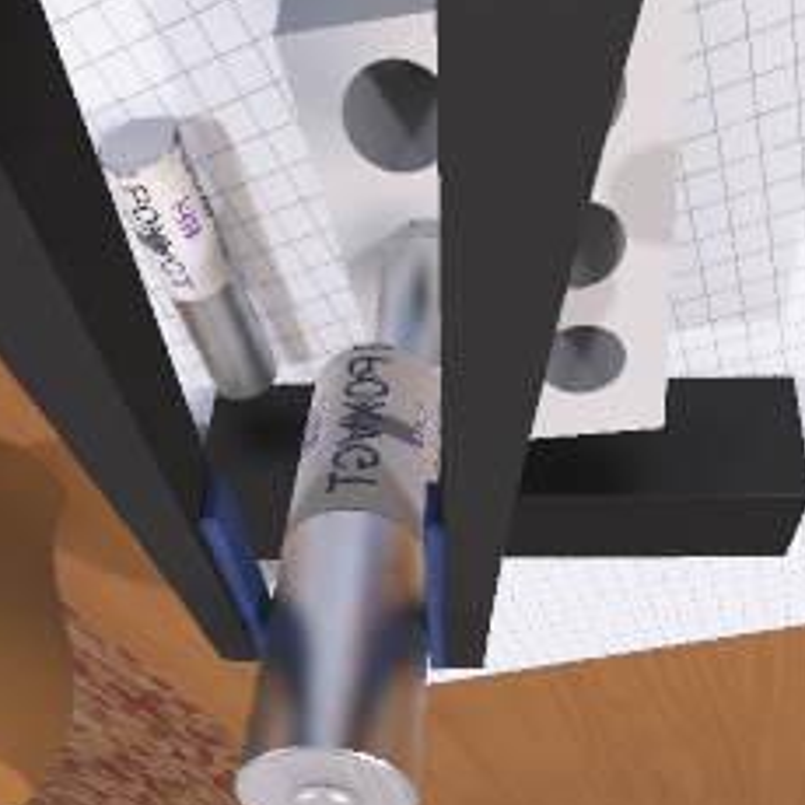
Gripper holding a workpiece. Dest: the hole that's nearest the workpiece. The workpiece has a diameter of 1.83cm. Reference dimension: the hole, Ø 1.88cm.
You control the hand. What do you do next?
Swing the workpiece's back end 10° away from the viewer, pivoting on its tip. Shift the workpiece 1.2 mm to the left and 3.3 mm toward the viewer. Then guide it straight in.

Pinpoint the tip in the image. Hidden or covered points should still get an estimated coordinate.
(379, 400)

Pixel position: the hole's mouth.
(398, 119)

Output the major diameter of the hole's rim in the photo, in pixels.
119 px

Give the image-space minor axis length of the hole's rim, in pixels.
109 px

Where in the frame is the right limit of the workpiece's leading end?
(444, 410)

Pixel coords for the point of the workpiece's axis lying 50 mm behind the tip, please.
(342, 681)

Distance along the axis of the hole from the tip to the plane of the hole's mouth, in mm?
58.3 mm

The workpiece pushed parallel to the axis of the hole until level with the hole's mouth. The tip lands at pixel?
(404, 139)

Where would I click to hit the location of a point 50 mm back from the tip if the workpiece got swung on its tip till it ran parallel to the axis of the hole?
(350, 721)
